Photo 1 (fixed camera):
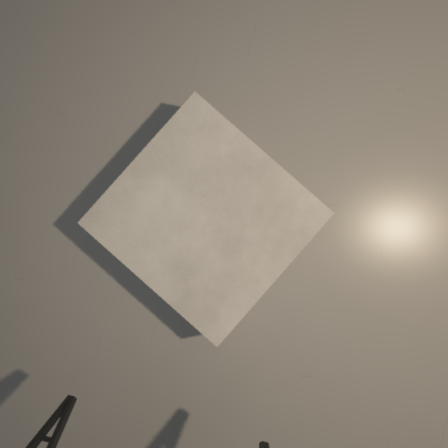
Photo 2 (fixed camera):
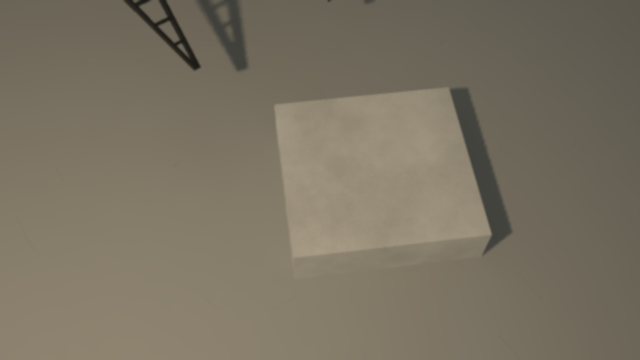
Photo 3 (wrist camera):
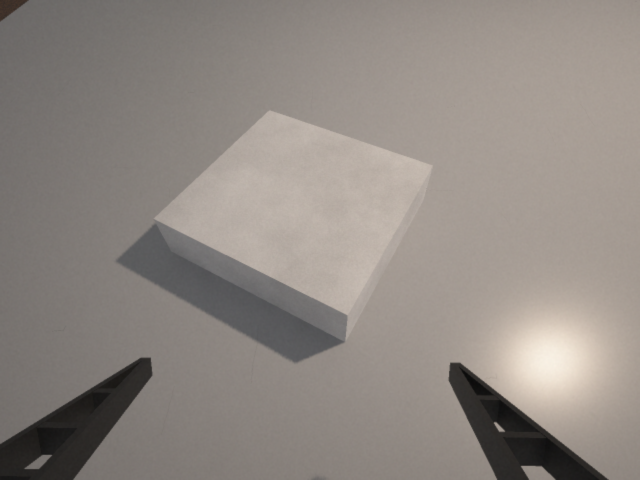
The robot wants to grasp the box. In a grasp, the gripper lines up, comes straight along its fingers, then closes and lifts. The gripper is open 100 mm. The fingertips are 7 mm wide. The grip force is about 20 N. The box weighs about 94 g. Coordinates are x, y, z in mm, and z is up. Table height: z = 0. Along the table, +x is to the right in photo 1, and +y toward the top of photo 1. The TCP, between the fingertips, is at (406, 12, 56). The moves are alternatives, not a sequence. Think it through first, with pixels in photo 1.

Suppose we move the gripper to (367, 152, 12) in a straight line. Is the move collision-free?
Path of the gripper's tip: (168, 419) to (123, 171)
Height above the table: 56 mm to 12 mm
After 82 mm, a finger hits the box at (220, 290).
Answer: No

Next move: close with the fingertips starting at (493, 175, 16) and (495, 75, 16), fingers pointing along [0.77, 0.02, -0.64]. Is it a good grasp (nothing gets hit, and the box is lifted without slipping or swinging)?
Open fingertips: (310, 135) and (314, 285)
Their height above the table: 16 mm
Way in: clear.
The fingers overlap it by 25 mm from their tips.
They meet a corner or a slope.
That's too steep for friction to hold.
Answer: No
